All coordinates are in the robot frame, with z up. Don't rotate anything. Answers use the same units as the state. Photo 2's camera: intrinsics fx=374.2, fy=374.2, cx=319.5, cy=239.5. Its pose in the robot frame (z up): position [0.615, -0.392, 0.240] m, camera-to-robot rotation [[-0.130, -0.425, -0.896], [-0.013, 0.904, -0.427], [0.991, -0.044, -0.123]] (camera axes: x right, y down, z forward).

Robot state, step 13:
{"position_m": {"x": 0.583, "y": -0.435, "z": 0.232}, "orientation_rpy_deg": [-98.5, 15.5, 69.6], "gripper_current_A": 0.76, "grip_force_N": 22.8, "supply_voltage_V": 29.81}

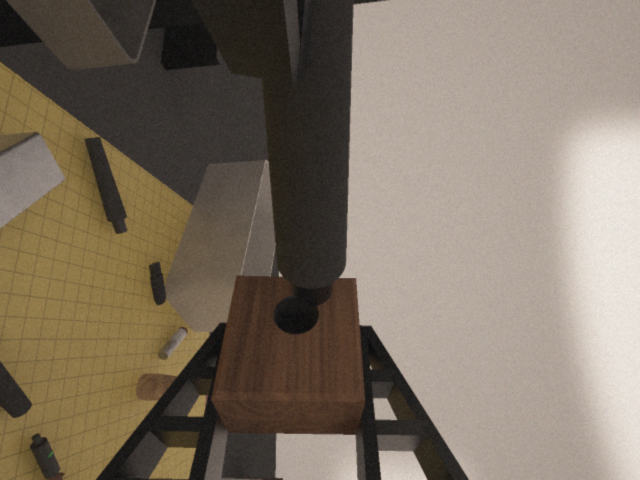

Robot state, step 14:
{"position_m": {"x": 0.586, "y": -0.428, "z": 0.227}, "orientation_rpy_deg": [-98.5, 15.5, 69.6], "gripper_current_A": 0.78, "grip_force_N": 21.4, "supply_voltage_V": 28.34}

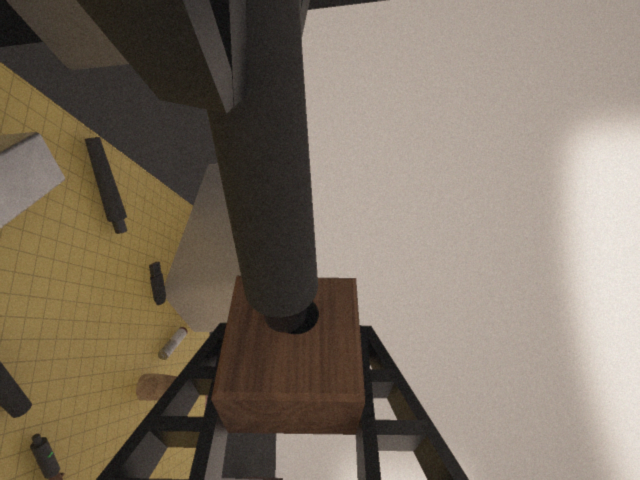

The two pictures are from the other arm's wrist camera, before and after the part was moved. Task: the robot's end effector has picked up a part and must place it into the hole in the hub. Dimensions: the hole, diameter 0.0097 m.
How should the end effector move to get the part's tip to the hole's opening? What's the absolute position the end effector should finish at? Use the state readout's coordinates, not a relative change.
{"x": 0.585, "y": -0.428, "z": 0.229}
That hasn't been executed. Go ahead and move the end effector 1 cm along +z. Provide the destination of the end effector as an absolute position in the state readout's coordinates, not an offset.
{"x": 0.586, "y": -0.428, "z": 0.237}
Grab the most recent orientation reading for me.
[-98.5, 15.5, 69.6]
